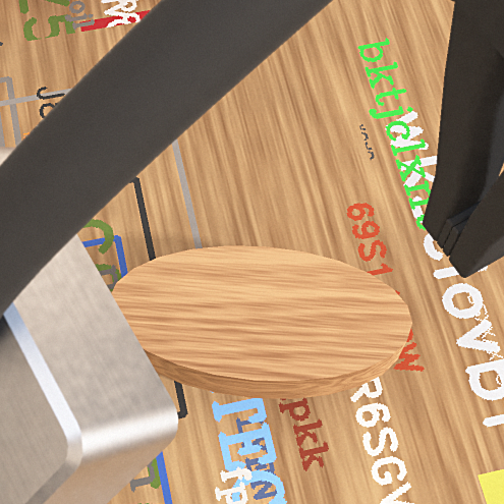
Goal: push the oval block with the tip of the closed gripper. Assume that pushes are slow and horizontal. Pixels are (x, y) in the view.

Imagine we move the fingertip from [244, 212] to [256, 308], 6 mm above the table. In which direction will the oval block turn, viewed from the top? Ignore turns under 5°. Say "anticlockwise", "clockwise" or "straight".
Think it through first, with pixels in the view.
In the view, it goes mostly down.
The center of mass is at [259, 322]. Projected to the push's height, it's at [259, 327].
The push's line passes through the center of mass.
Pushing down, through the center of mass, slides it with almost no turn.
Answer: straight
